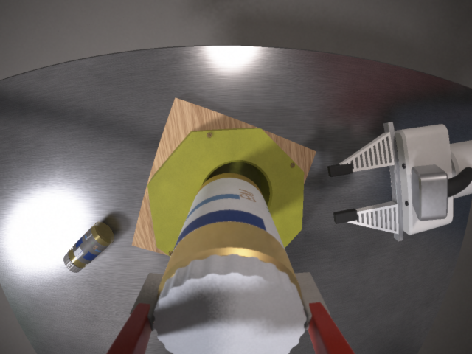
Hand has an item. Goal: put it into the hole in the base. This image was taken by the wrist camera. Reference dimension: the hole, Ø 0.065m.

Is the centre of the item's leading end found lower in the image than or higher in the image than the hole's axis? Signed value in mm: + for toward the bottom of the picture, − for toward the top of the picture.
5.6
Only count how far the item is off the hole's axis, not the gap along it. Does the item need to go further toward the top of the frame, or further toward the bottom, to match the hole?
Further toward the top
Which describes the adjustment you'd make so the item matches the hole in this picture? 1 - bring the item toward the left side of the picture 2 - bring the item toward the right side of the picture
2
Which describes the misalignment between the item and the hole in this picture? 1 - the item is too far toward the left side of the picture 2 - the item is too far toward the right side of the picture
1
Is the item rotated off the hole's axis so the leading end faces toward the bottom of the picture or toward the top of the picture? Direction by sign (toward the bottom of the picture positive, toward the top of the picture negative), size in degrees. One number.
-1
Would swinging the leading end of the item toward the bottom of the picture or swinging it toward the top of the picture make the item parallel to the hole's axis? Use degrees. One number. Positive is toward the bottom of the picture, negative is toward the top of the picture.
1
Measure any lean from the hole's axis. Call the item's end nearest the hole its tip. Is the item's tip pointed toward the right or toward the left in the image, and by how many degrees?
Toward the right, 10°
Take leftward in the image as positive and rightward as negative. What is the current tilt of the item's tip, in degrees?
-10°
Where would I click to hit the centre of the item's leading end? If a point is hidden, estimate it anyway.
[229, 206]
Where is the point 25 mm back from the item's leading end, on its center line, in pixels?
[229, 217]
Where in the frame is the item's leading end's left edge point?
[196, 206]
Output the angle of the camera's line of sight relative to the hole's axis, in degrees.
21°
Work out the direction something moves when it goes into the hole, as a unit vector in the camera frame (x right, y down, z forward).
[-0.20, -0.21, 0.96]
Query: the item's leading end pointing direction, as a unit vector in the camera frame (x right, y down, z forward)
[-0.02, -0.23, 0.97]
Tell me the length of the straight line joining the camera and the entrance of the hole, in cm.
23.2 cm
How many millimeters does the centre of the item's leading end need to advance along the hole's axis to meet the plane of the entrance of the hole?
Unclear from this far: about 0 to 17 mm. A closer look would help.
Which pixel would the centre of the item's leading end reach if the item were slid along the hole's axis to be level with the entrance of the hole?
[227, 203]
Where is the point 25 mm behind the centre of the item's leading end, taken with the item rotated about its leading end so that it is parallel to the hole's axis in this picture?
[234, 216]
